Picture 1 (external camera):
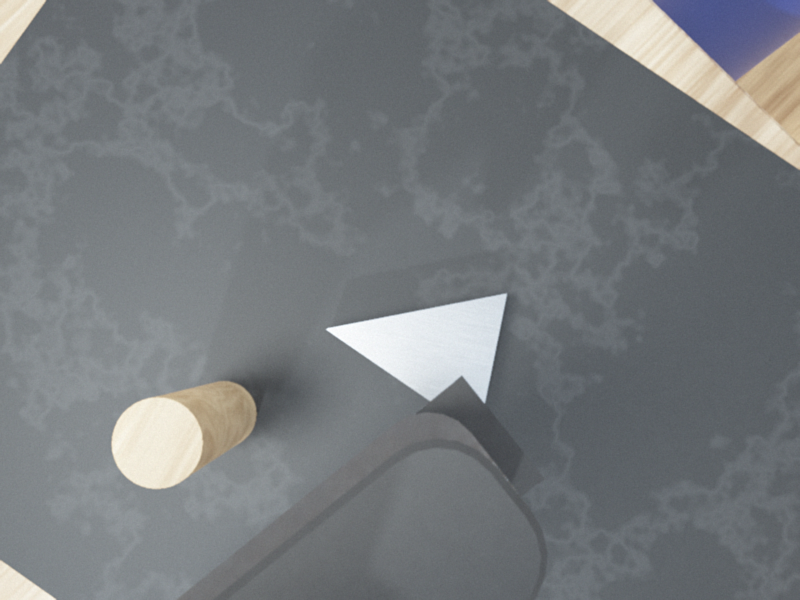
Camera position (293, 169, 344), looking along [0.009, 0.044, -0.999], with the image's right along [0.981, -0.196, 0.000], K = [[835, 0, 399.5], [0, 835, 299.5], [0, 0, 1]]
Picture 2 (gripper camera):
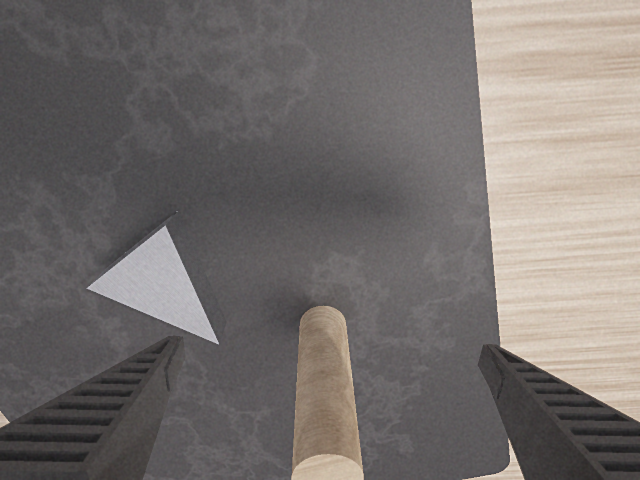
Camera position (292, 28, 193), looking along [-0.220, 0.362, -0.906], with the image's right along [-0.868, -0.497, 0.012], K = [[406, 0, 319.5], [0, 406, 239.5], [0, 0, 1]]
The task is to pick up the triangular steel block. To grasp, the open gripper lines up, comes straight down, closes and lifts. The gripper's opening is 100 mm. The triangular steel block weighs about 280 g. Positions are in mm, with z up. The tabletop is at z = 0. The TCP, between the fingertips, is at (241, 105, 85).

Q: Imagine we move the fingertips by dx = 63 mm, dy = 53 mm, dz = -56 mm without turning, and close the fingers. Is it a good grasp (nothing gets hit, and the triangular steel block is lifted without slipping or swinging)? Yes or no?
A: No
